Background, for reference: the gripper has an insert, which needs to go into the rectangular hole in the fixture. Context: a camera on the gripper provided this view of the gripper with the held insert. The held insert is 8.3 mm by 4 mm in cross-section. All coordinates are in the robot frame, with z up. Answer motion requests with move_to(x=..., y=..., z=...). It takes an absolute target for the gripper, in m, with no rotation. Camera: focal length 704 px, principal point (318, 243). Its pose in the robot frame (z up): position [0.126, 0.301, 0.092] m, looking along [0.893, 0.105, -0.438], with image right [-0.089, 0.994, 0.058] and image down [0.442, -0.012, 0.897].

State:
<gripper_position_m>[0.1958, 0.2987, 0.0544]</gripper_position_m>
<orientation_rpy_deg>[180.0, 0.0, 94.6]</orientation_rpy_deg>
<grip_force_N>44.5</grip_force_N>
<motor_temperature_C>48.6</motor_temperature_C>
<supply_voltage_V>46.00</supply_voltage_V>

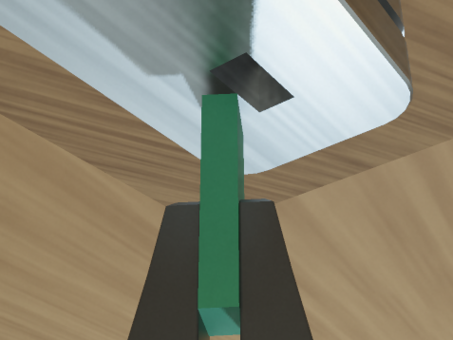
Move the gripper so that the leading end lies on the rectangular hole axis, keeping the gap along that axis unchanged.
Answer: move_to(x=0.1918, y=0.3022, z=0.0544)
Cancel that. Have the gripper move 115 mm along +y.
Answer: move_to(x=0.1958, y=0.4137, z=0.0544)
